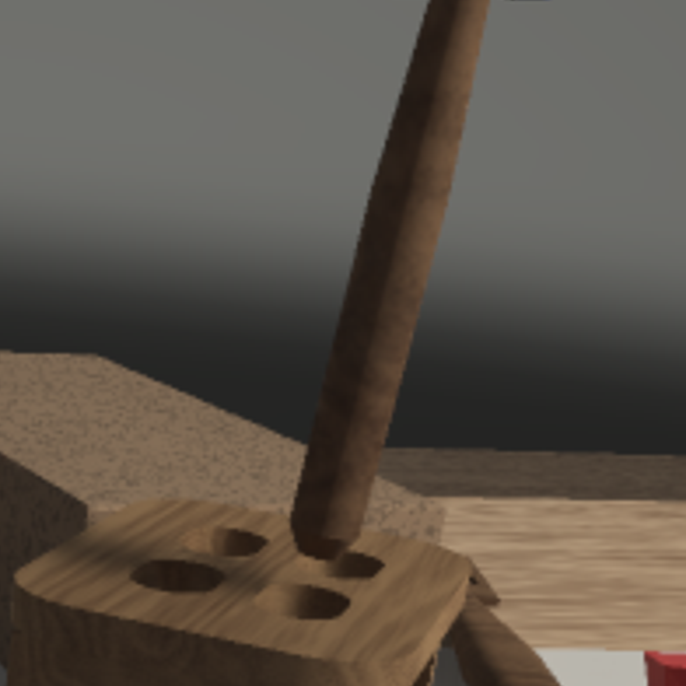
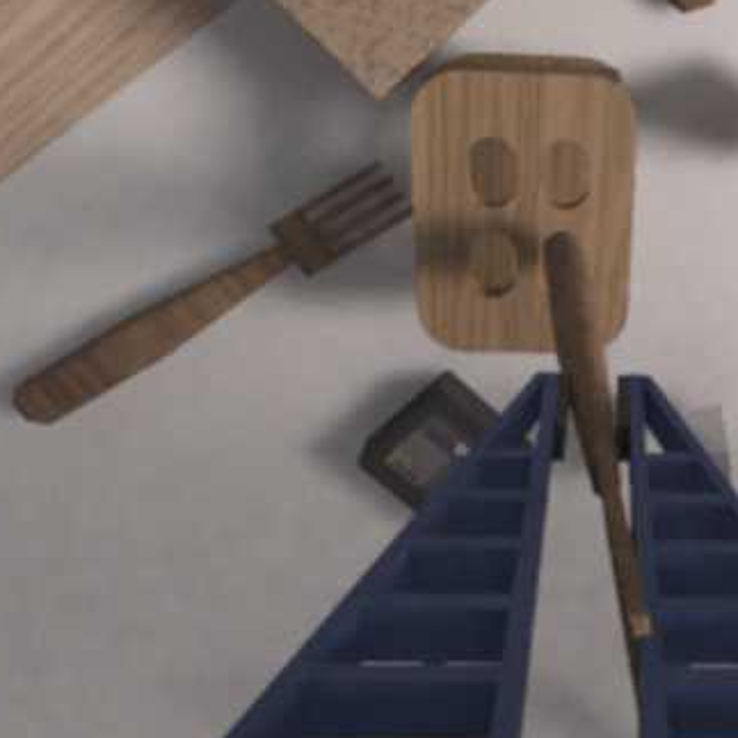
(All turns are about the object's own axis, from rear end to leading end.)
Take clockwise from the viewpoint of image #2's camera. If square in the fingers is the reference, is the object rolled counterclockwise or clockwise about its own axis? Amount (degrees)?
Counterclockwise, 8°
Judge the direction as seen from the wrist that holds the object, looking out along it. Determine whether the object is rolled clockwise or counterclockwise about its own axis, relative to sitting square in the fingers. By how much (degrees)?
Counterclockwise, 8°
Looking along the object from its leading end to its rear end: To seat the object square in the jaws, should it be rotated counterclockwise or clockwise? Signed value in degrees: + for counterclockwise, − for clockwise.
+8
